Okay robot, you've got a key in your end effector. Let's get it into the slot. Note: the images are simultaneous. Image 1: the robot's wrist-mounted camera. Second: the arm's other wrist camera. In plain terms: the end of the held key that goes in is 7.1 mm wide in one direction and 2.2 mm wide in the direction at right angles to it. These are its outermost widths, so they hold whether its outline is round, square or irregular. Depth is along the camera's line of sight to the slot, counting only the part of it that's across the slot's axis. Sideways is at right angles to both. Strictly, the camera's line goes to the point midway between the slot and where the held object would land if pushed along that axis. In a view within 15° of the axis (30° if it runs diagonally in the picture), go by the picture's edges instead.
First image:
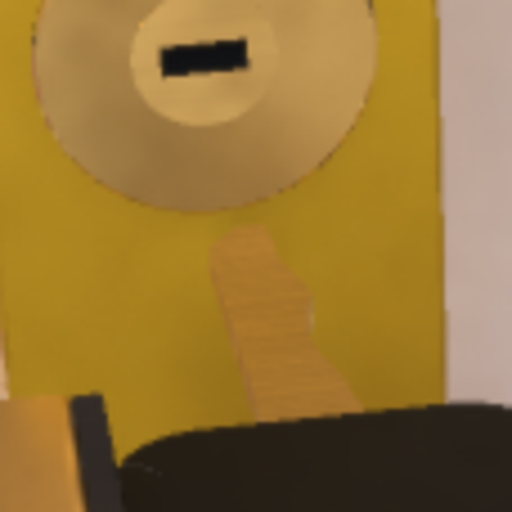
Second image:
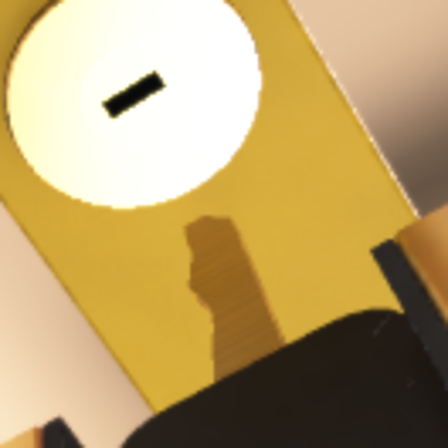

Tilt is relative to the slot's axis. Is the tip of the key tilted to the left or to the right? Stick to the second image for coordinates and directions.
The tip is tilted to the right.

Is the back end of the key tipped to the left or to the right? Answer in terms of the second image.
left

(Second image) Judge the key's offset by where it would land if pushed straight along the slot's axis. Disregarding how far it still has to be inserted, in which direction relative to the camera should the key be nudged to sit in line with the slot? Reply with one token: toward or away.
away

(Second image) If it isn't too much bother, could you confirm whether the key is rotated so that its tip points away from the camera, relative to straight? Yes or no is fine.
Yes

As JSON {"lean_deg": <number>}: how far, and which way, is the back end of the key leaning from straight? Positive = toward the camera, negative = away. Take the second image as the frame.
{"lean_deg": 2}

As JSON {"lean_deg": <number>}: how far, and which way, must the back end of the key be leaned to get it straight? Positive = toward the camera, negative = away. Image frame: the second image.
{"lean_deg": -2}
